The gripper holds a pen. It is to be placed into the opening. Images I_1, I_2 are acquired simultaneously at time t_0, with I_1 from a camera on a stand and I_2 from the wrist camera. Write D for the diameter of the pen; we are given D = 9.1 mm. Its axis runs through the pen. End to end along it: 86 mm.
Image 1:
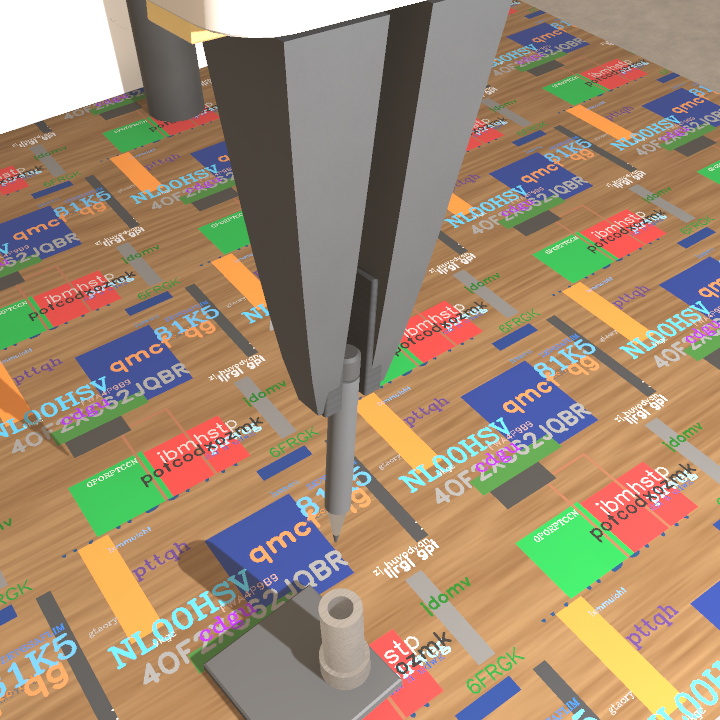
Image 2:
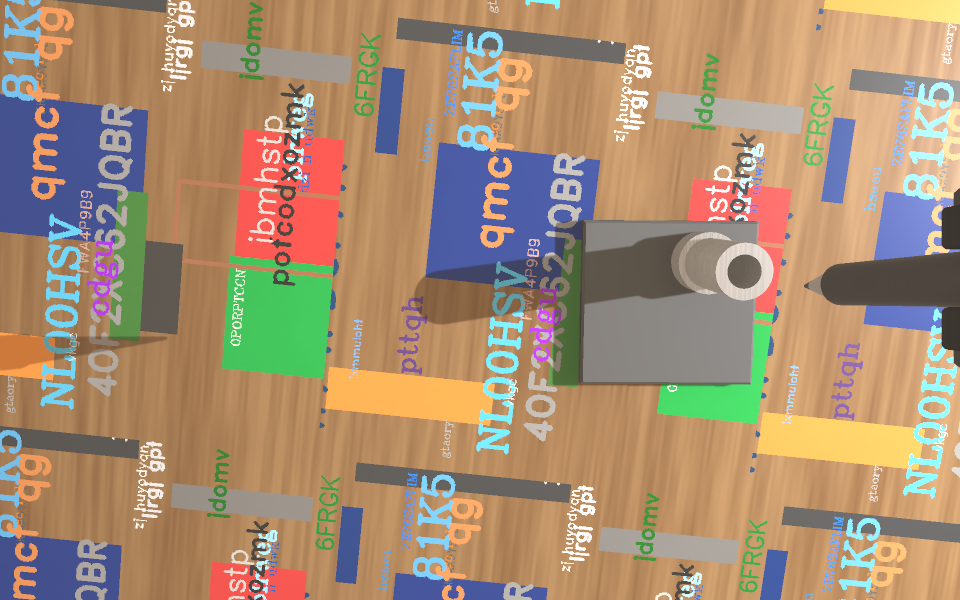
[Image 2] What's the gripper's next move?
Swing the pen's rear end 6.2° down in the image, pivoting on its leading end. Then slide it straight in.
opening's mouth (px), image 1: [340, 607]
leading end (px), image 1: [335, 541]
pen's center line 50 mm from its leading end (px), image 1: [341, 440]
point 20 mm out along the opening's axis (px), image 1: [338, 579]
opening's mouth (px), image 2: [744, 271]
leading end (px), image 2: [805, 286]
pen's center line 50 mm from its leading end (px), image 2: [916, 281]
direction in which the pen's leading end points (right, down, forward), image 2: [0.00, 0.00, 1.00]
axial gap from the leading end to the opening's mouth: 44.2 mm
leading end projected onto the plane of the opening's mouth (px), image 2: [745, 271]
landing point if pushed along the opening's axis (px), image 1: [341, 608]
